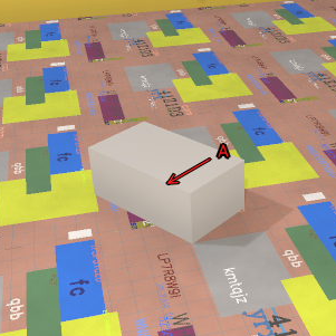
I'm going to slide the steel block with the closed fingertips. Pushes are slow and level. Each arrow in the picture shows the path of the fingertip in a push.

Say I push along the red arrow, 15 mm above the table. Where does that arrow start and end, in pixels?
From [209, 159] to [168, 183]

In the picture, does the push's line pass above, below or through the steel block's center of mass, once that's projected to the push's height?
Through it

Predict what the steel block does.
It slides along with almost no turn.
